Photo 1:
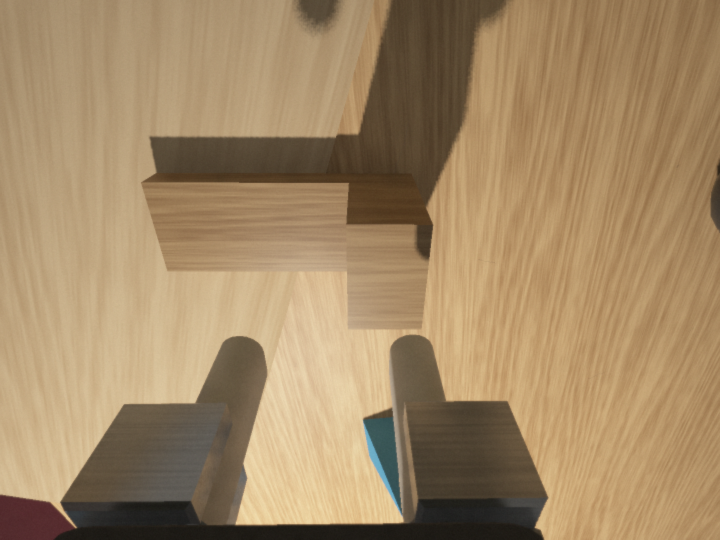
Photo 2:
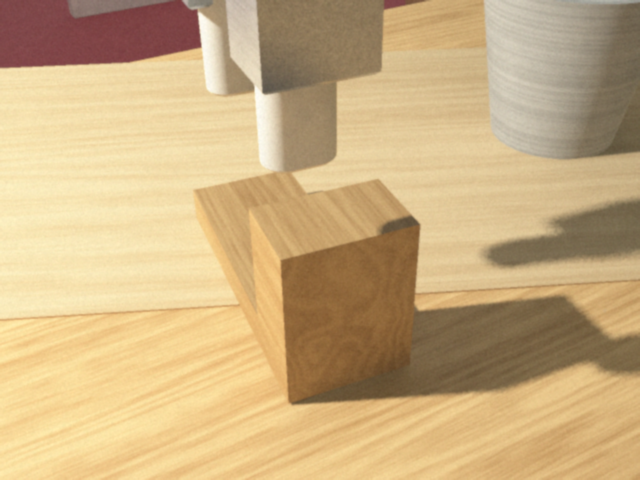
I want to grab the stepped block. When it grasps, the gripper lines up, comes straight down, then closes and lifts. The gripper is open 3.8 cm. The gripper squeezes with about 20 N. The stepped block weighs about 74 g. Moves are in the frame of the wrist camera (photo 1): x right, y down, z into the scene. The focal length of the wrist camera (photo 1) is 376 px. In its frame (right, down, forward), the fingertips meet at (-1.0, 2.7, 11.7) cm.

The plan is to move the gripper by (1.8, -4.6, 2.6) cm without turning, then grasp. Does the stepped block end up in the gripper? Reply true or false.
true

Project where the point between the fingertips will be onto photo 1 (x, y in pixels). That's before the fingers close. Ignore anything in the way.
(381, 221)

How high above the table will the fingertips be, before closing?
3.6 cm

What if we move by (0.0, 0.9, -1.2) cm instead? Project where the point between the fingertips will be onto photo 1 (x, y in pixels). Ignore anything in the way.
(324, 401)

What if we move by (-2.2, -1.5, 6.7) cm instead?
(294, 295)

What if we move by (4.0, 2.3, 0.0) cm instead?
(457, 433)

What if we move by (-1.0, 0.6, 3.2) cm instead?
(310, 353)
